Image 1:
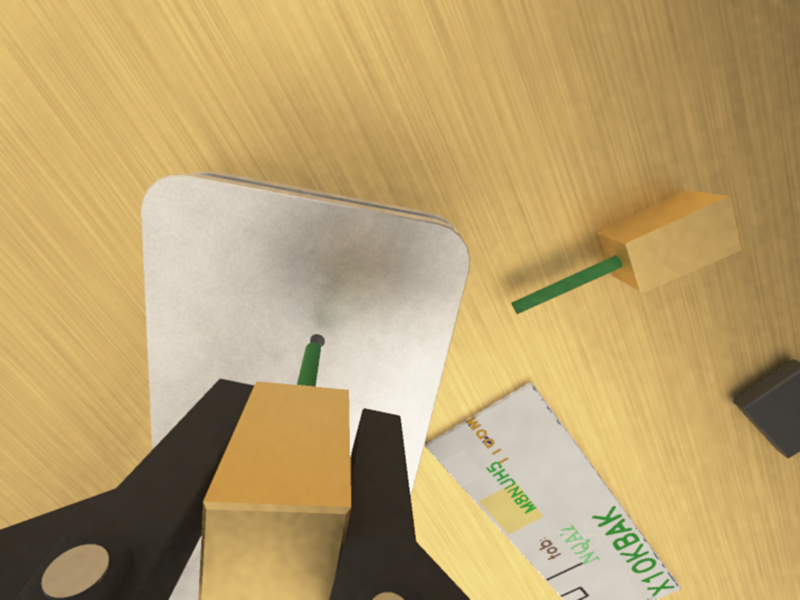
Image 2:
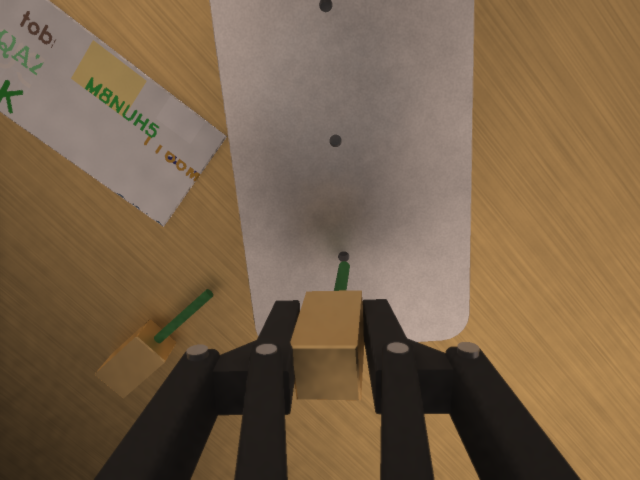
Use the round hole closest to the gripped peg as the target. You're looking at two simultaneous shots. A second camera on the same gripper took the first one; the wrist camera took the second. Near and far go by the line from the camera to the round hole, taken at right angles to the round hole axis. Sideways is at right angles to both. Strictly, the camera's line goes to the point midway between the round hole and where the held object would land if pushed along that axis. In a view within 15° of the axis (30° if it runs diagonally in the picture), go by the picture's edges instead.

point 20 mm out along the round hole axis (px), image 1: (300, 380)
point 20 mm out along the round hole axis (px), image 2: (345, 276)
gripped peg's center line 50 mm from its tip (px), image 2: (329, 350)
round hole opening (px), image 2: (343, 256)
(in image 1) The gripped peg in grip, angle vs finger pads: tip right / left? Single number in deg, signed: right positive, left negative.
-6
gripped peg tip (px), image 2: (344, 266)
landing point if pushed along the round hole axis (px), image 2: (343, 259)
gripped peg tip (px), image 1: (313, 349)
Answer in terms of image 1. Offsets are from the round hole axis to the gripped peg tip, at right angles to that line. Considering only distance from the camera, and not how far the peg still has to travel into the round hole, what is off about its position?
It is too close to the camera
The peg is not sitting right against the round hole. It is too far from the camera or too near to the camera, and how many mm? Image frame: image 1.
Too near to the camera, by 1.1 mm.
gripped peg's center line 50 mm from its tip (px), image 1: (284, 499)
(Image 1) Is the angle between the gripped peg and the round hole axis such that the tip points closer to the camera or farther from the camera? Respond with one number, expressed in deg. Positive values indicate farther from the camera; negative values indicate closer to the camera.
6
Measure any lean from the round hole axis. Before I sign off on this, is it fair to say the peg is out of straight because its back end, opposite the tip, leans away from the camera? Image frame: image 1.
No
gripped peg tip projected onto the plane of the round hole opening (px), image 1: (318, 337)
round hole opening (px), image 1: (317, 340)
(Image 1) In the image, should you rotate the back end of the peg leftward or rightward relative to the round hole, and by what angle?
Leftward, 5°
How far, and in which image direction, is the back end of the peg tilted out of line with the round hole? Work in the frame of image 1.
5° to the right
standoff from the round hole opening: 7.1 mm
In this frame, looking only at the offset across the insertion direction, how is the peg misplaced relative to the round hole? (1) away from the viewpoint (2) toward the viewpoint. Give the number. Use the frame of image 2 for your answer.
1
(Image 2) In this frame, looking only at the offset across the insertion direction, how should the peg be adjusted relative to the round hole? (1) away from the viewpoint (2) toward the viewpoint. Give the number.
2
